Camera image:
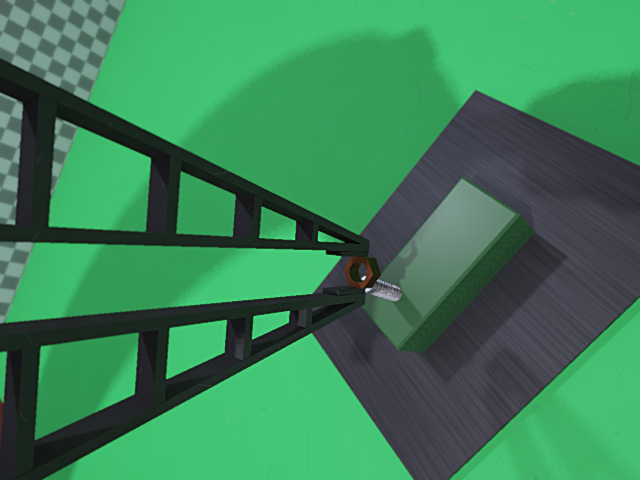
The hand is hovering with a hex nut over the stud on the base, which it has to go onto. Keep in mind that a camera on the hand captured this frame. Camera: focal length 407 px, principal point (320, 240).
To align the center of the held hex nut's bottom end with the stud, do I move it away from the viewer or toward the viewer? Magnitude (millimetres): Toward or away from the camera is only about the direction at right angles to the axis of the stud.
Away, 6.3 mm
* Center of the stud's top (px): (366, 283)
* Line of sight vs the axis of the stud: 33.6 degrees
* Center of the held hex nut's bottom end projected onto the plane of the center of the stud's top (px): (384, 278)
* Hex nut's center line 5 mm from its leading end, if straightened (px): (358, 268)
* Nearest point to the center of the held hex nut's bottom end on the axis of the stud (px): (347, 277)
